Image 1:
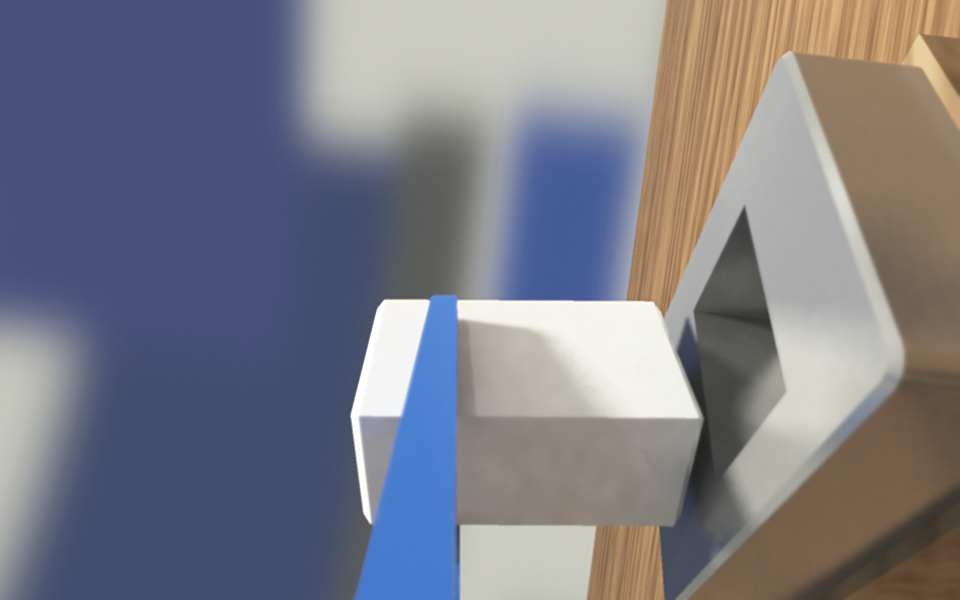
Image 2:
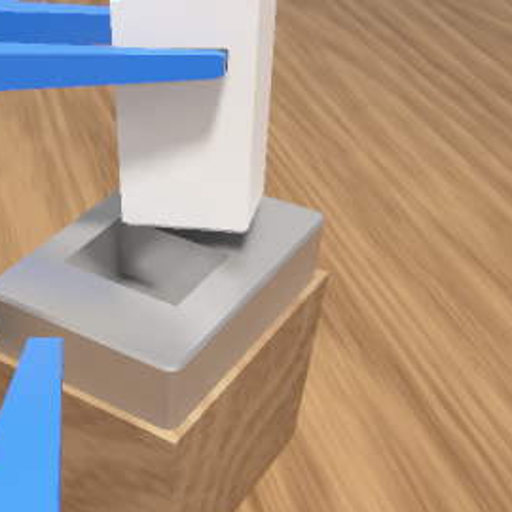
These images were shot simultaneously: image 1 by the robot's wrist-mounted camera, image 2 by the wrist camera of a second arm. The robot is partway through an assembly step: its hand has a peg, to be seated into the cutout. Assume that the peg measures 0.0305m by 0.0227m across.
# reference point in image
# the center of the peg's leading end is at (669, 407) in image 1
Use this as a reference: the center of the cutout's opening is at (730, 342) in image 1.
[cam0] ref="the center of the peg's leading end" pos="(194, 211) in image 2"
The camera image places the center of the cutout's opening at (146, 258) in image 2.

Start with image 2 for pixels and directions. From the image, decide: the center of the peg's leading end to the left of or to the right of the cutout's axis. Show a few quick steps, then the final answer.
Leading end at (194, 211), cutout at (146, 258)
Gap along the axis ≈ 3.1 mm
Pushed straight in, it lands at (193, 222)
Its miss has a component of 45.7 px right
Scale that way ≈ 4.07 px/mm
Offset = 45.7 / 4.07 = 11.2 mm
=> Right
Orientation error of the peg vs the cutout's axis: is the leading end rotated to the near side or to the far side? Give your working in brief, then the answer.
If it were straight, the peg would be seen about 60° from end-on
It's seen about 66° from end-on
Its tail end leans 66 - 60 = 6° to the far side, so its leading end points to the near side
=> Near side
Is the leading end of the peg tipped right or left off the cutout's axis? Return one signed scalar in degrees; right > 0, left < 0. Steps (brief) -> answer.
Leading end at (194, 211)
30 mm back along its center line: (195, 83)
If it were straight, that would be at (201, 88)
The difference has a component of 6.4 px left
At about 4.5 px/mm, that's 6.4 / 4.5 = 1.4 mm
Its tail end leans asin(1.4 / 30) = 3° that way, so its leading end points right
=> 3
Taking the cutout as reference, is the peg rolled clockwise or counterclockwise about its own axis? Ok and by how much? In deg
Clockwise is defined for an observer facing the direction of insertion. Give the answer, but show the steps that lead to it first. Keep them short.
Across its leading end, its midline runs from (140, 207) to (250, 214)
Matched to the cutout, that would run from (147, 200) to (244, 222)
So it's rolled about 18° counterclockwise
=> Counterclockwise, 18°
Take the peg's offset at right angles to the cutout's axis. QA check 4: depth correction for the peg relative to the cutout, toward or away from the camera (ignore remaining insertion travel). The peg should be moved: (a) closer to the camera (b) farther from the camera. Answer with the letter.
a
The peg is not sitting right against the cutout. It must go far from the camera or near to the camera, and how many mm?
Near to the camera, by 16.7 mm.
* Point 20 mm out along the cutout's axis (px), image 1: (592, 326)
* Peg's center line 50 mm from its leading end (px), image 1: (371, 405)
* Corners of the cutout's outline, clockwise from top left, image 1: (744, 204), (786, 391), (716, 484), (693, 310)
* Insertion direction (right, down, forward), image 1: [0.99, 0.12, -0.01]
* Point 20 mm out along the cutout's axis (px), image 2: (147, 180)
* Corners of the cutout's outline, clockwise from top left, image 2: (62, 262), (120, 217), (231, 255), (176, 306)
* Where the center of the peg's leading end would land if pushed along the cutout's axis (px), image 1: (688, 409)
